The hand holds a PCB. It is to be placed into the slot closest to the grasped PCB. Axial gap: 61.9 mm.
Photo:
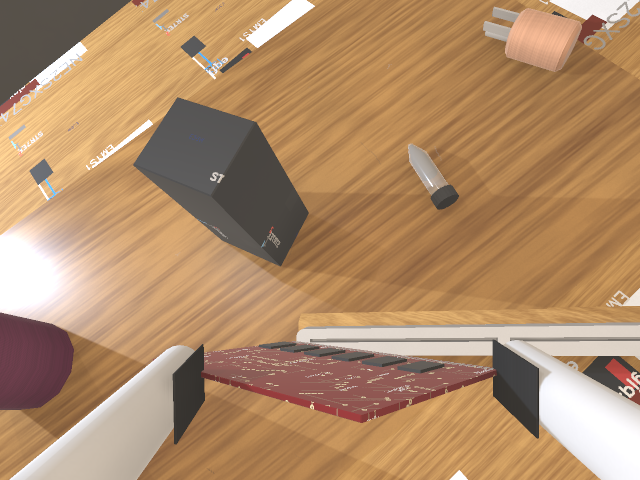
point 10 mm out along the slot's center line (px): [399, 343]

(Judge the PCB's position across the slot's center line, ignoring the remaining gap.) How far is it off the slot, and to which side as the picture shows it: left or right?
6.2 mm to the left

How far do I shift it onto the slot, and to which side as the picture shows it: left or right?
6.2 mm to the right
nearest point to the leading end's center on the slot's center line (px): [394, 363]
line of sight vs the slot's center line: 9°

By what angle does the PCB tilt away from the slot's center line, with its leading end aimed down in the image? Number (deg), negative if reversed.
1

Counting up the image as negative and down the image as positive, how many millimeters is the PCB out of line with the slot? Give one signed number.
-3.5 mm

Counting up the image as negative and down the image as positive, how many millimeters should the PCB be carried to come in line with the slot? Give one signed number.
+3.5 mm
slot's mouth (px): [399, 340]

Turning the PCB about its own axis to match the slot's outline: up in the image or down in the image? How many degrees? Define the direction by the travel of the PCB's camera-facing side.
up, 1°

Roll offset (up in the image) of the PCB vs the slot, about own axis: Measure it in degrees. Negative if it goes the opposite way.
-1

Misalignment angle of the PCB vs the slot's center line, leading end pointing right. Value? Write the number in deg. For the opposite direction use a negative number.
33

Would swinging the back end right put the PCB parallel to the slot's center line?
yes
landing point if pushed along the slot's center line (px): [387, 333]
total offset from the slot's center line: 7.1 mm
